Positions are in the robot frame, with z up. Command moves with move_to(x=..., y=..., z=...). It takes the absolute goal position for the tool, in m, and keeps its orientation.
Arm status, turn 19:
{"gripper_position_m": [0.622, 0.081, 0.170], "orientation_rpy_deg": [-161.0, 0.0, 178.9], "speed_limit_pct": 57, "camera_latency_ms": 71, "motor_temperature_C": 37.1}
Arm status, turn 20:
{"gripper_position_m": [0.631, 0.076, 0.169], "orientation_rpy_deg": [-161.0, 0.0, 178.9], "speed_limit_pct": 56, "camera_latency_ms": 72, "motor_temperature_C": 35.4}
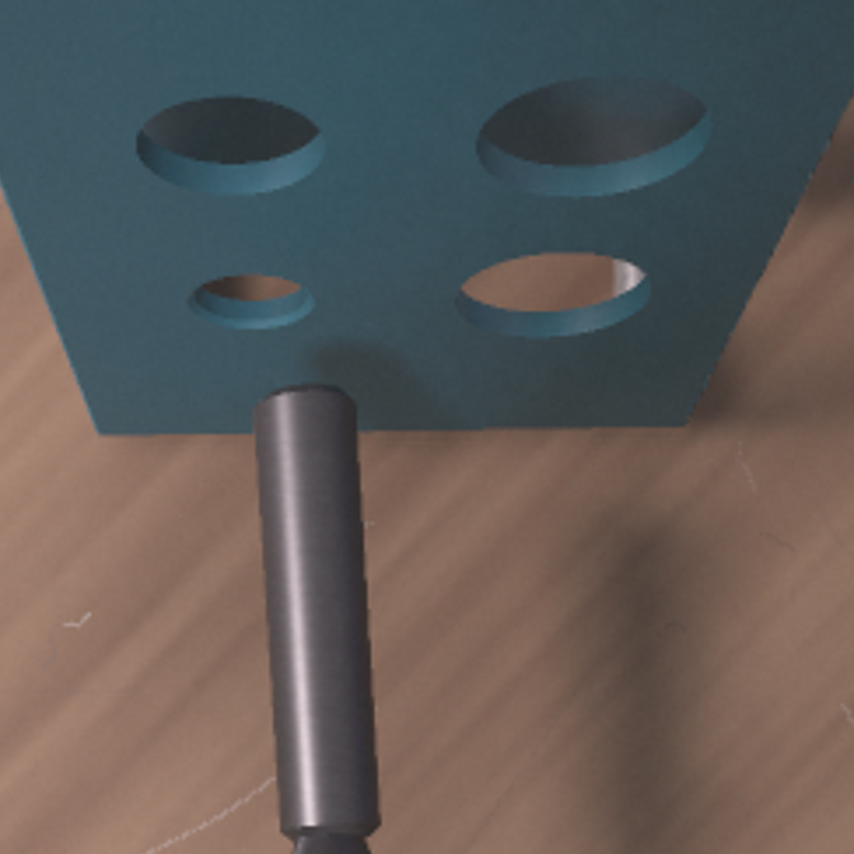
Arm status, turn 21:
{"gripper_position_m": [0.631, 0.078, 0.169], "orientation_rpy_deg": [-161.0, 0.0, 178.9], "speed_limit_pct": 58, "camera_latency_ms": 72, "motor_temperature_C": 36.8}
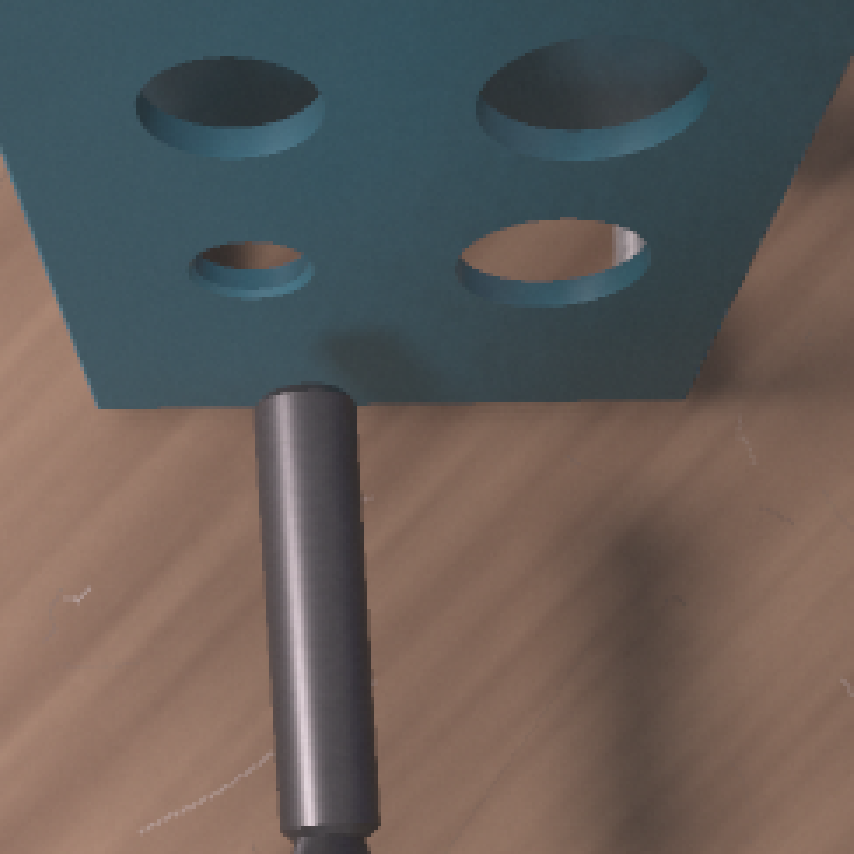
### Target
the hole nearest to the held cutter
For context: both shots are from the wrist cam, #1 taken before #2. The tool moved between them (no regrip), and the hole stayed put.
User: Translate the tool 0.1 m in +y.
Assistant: move_to(x=0.631, y=0.178, z=0.169)
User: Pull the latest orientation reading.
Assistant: [-161.0, 0.0, 178.9]
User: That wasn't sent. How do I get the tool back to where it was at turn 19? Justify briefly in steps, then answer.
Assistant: Now at [0.631, 0.078, 0.169]
Move by [-0.009, 0.003, 0.001]
x: 0.631 - 0.009 = 0.622
y: 0.078 + 0.003 = 0.081
z: 0.169 + 0.001 = 0.170
Final answer: move_to(x=0.622, y=0.081, z=0.170)
